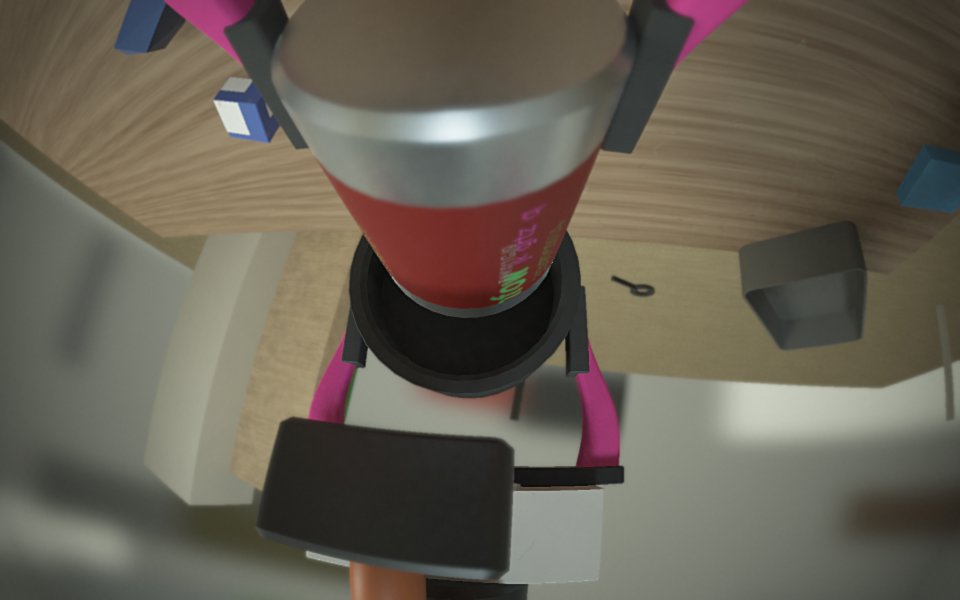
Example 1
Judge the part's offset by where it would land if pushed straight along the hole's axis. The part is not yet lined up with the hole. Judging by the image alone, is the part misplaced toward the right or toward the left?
Toward the right
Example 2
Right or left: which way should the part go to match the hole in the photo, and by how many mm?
Left, 3.8 mm
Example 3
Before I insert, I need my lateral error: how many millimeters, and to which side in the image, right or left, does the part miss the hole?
3.8 mm, right
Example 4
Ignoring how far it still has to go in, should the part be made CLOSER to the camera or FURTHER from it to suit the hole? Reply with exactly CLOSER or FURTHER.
CLOSER
